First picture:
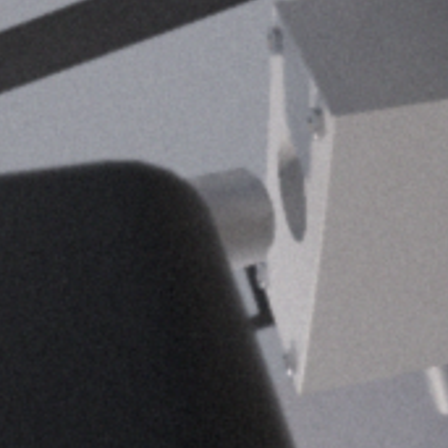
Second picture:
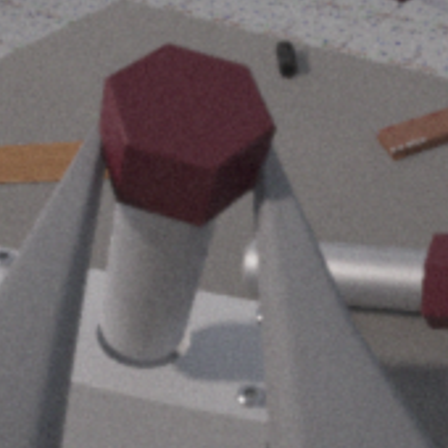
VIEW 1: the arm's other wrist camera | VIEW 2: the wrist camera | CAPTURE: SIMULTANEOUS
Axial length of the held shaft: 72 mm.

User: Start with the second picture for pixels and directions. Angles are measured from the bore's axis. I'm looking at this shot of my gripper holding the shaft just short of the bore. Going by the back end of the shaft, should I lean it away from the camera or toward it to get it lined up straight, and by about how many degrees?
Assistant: Away from the camera, 13.9°

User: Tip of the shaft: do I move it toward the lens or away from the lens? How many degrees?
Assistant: Toward the lens, 13.9°

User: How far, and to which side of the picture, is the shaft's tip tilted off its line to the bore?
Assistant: 4.7° to the left

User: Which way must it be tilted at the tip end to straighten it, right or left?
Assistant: right

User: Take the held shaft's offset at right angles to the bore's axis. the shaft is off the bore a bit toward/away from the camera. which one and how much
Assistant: toward, 6 mm

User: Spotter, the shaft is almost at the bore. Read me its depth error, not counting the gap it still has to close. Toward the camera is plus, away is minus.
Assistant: +6 mm

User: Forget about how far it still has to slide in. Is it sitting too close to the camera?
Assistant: Yes
